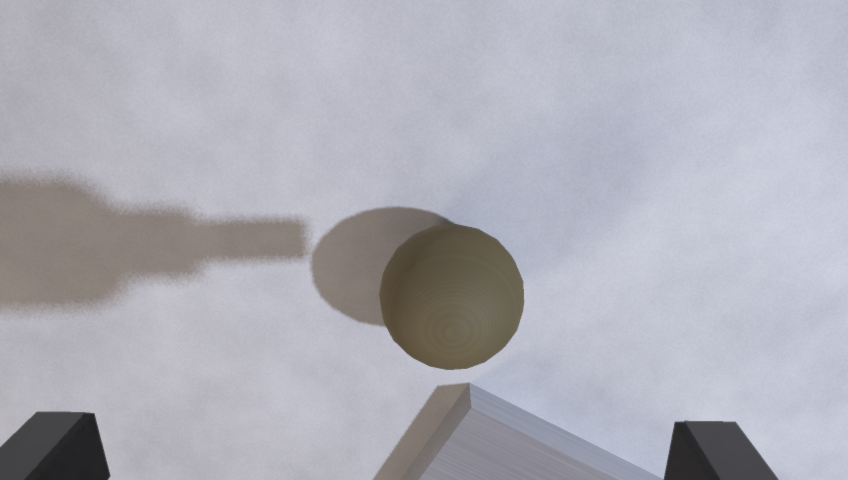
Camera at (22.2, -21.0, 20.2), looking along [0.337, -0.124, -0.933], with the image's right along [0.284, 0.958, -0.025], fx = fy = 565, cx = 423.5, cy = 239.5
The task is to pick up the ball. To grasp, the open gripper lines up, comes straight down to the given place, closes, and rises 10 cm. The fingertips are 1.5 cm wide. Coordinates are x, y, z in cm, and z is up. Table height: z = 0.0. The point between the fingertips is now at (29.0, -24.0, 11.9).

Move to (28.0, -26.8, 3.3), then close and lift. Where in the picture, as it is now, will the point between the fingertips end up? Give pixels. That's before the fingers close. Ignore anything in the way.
(315, 257)

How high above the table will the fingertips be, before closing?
3.3 cm

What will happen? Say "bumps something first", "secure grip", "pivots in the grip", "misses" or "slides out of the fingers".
bumps something first
